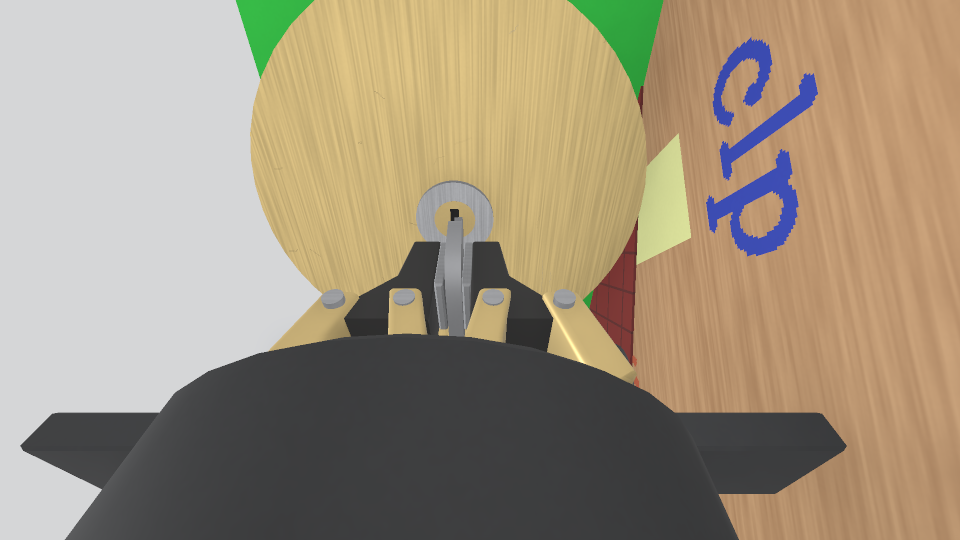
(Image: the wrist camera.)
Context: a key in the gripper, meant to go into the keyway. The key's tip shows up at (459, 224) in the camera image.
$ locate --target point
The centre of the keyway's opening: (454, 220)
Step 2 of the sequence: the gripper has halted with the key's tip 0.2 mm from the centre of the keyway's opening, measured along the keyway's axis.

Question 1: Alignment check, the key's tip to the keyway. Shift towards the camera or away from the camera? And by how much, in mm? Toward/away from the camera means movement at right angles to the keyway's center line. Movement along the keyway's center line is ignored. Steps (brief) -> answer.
Leading end at (459, 224), keyway at (454, 220)
Gap along the axis ≈ 0.2 mm
Pushed straight in, it lands at (459, 224)
Its miss has a component of 3.1 px away from the camera
Scale that way ≈ 2.59 px/mm
Offset = 3.1 / 2.59 = 1.2 mm
Answer: 1.2 mm towards

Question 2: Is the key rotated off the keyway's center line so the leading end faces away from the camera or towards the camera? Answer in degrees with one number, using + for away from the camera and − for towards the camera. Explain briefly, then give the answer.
If it were straight, the key would be seen about 26° from end-on
It's seen about 27° from end-on
Its back end leans 27 - 26 = 1° away from the camera, so its leading end points towards the camera
Answer: -1

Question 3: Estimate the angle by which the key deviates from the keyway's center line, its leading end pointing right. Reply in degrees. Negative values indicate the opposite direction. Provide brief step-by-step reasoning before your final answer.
Leading end at (459, 224)
30 mm back along its center line: (457, 272)
If it were straight, that would be at (454, 271)
The difference has a component of 2.4 px right
At about 3.56 px/mm, that's 2.4 / 3.56 = 0.7 mm
Its back end leans asin(0.7 / 30) = 1° that way, so its leading end points left
Answer: -1

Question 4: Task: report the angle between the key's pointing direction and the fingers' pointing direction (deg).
6

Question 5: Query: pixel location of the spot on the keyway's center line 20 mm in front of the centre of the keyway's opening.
(451, 248)

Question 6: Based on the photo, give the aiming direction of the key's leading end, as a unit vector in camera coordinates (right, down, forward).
[-0.04, -0.58, 0.81]

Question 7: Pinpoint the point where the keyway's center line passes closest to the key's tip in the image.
(454, 220)
